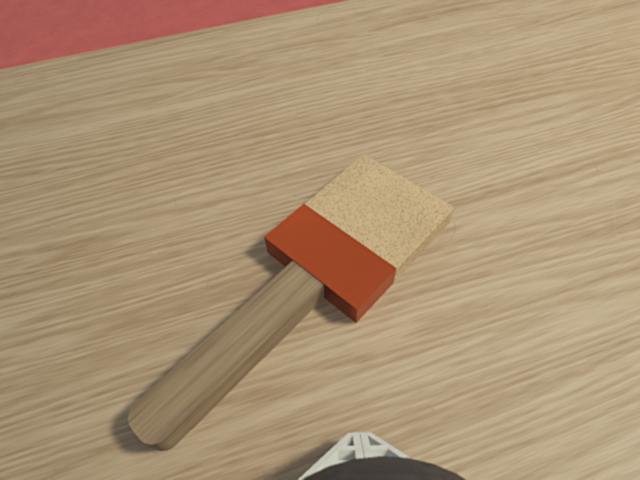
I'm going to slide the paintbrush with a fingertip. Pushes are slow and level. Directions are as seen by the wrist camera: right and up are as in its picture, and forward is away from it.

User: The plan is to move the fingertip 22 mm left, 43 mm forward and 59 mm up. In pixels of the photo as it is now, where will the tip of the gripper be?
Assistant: (300, 261)

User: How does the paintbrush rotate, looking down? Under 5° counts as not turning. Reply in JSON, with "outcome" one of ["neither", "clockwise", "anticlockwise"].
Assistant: {"outcome": "clockwise"}

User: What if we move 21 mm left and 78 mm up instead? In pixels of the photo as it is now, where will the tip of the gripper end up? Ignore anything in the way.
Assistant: (297, 214)

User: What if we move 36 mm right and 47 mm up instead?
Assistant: (463, 302)
